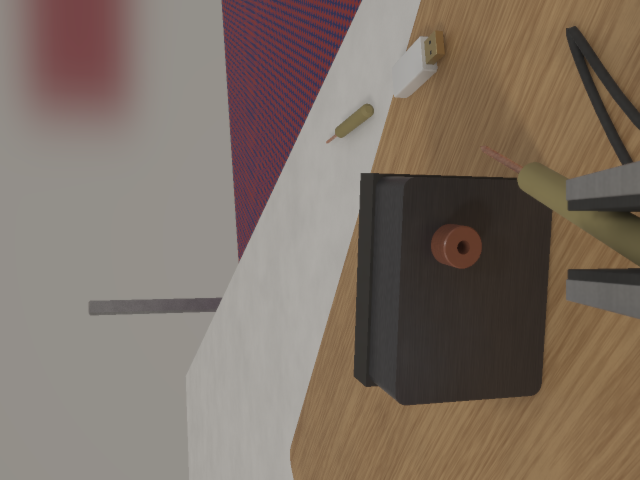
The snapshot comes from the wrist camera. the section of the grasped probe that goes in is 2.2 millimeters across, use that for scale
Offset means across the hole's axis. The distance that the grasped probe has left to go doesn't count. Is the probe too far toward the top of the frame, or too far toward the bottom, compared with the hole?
Too far toward the top
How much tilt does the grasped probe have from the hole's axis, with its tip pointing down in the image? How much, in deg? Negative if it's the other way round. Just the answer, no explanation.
-17
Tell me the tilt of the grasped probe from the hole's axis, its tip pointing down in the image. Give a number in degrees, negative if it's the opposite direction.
-17
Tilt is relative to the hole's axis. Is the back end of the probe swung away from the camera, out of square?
No
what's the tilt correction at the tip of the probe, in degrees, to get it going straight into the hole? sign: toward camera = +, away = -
+4°
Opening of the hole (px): (463, 247)
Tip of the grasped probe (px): (480, 146)
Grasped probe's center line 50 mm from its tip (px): (563, 196)
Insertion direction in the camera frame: [-0.29, -0.10, 0.95]
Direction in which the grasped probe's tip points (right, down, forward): [-0.19, -0.37, 0.91]
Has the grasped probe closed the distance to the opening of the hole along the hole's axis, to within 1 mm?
No
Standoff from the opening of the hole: 7 mm
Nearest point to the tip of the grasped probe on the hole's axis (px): (473, 249)
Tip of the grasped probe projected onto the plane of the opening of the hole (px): (469, 147)
